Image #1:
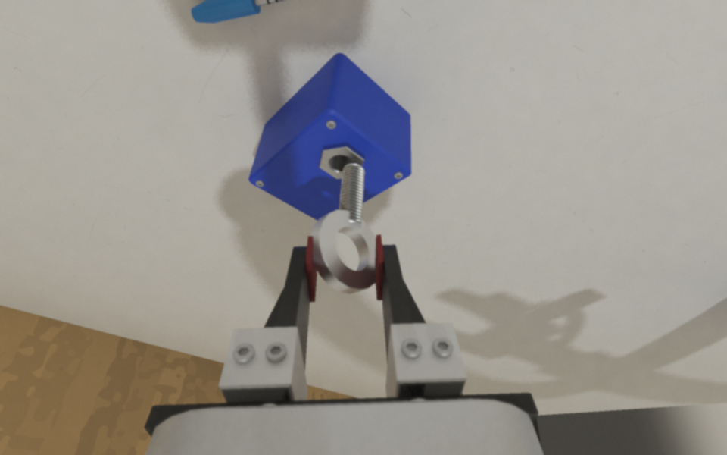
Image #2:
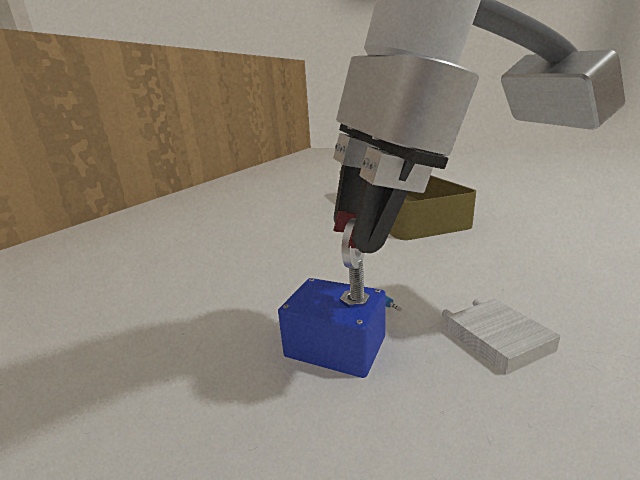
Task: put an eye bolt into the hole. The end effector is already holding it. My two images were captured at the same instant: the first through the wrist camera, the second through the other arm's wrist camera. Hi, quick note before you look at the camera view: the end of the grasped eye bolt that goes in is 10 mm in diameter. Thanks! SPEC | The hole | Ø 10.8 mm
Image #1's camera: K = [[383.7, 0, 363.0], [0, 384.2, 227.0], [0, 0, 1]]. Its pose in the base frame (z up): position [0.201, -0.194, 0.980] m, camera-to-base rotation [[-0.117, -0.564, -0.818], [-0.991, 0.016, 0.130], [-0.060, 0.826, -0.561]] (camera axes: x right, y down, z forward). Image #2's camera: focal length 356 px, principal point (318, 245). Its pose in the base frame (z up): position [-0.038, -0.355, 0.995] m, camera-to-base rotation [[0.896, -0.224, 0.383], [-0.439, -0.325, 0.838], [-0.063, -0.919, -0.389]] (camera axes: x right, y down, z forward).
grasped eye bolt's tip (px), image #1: (353, 170)
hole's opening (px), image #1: (341, 164)
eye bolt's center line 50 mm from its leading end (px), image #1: (346, 270)
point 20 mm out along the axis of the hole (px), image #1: (336, 198)
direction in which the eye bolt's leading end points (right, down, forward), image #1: [0.04, -0.84, 0.54]
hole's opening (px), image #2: (354, 296)
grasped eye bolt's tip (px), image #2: (357, 297)
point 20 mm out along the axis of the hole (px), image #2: (353, 271)
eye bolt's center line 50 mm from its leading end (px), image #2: (354, 231)
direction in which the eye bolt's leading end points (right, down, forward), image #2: [0.08, 0.91, 0.41]
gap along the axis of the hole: 3 mm
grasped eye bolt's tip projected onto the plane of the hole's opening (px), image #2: (357, 300)
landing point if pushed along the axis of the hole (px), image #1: (354, 165)

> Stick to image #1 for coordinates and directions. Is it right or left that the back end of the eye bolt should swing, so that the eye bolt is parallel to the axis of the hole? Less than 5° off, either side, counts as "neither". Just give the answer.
neither

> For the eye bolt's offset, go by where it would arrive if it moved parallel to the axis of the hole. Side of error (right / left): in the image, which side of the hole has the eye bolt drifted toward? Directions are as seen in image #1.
Right

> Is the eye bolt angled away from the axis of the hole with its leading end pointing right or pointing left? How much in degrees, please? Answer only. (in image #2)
right, 1°

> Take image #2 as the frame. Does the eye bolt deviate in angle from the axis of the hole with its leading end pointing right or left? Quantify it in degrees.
right, 1°

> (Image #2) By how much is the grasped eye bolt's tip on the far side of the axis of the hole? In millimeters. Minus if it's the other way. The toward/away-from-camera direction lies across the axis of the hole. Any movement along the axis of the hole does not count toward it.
-6

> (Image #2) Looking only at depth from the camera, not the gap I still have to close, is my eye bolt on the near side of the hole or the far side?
It's on the near side.

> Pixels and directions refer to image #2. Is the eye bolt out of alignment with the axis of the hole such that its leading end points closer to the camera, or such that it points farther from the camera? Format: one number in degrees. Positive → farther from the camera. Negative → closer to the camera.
1

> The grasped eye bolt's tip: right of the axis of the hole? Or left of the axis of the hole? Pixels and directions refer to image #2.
right

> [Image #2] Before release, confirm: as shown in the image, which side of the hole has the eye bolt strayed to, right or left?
Right
